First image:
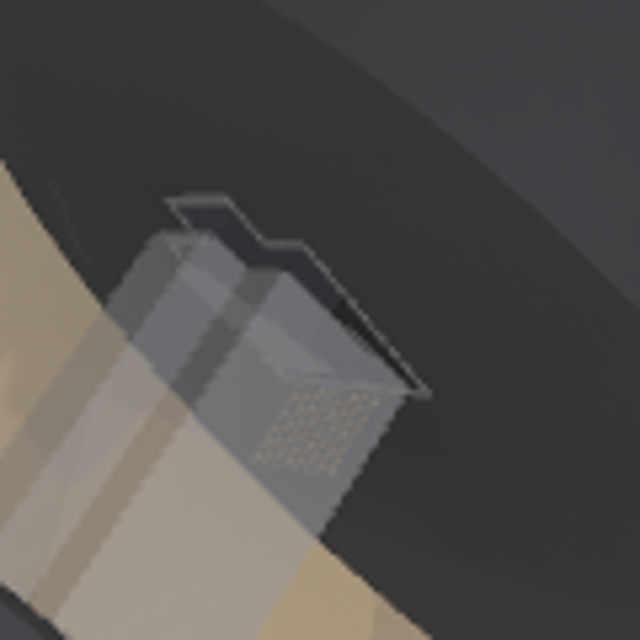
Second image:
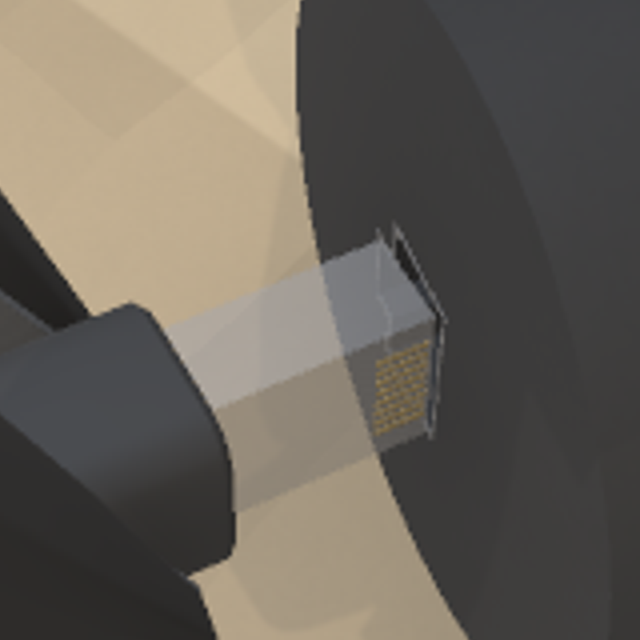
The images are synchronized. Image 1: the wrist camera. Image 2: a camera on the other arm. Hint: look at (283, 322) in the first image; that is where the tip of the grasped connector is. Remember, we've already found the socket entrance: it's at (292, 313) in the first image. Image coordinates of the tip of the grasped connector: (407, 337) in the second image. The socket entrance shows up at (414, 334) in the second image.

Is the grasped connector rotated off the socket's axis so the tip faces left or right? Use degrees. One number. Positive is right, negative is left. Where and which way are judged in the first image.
-6
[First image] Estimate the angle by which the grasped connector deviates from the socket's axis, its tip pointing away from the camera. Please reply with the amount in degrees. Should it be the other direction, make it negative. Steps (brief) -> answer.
If it were straight, the grasped connector would be seen about 73° from end-on
It's seen about 75° from end-on
Its rear end leans 75 - 73 = 2° away from the camera, so its tip points toward the camera
=> -2
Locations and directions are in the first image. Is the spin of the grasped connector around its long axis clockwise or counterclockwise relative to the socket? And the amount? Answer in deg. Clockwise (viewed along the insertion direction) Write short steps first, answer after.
Across its tip, its midline runs from (203, 246) to (364, 398)
Matched to the socket, that would run from (204, 246) to (362, 398)
So it's rolled about 1° counterclockwise
=> counterclockwise, 1 deg
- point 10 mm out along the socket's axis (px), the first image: (125, 517)
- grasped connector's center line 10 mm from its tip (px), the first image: (136, 548)
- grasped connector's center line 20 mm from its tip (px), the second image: (112, 460)
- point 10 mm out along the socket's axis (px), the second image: (262, 382)
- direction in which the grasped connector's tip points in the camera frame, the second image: [0.89, -0.40, 0.23]
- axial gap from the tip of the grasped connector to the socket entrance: 0.5 mm
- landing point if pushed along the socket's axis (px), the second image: (414, 334)
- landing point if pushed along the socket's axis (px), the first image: (291, 313)
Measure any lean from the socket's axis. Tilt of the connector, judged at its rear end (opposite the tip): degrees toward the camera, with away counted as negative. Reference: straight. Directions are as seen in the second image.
3°
